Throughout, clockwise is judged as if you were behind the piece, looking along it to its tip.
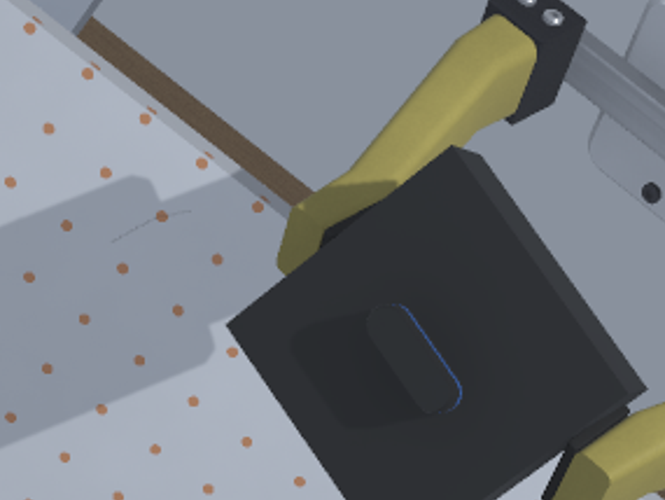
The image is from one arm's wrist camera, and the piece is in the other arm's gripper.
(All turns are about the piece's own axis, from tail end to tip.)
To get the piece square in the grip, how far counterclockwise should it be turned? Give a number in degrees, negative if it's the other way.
-16
